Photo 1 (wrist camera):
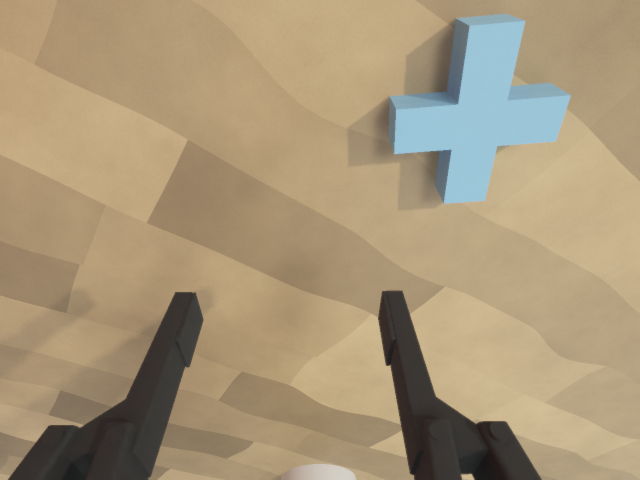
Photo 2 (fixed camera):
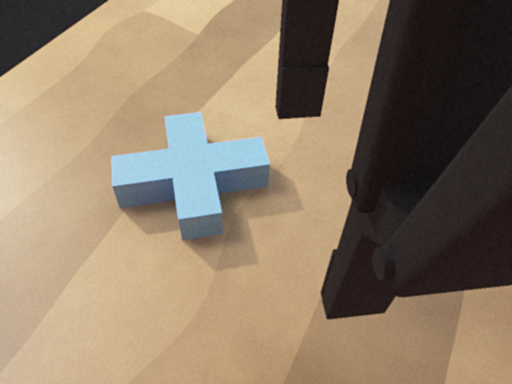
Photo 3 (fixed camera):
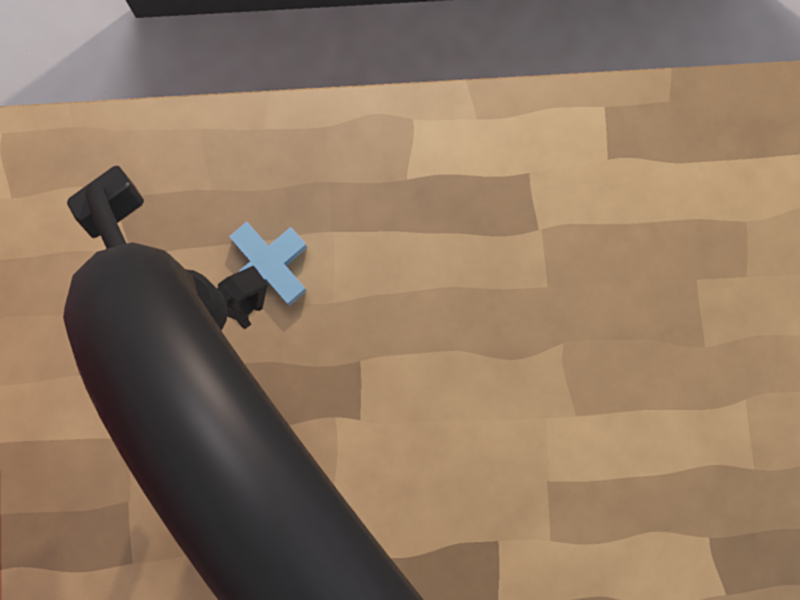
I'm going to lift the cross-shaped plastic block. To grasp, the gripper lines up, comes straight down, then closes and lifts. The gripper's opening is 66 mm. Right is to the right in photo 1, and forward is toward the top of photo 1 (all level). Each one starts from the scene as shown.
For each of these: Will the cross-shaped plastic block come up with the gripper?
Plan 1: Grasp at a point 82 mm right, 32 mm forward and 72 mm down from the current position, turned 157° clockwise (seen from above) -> No
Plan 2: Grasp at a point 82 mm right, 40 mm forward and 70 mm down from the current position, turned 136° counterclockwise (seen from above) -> Yes
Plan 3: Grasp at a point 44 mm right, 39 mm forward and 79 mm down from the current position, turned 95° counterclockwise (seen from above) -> Yes
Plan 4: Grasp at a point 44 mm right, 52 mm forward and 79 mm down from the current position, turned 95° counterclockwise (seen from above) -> Yes
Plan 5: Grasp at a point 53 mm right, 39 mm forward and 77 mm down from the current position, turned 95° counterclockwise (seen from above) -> Yes
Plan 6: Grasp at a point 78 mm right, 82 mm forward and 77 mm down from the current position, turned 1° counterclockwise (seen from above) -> Yes
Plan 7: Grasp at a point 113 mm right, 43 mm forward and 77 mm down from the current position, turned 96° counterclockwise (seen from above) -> Yes
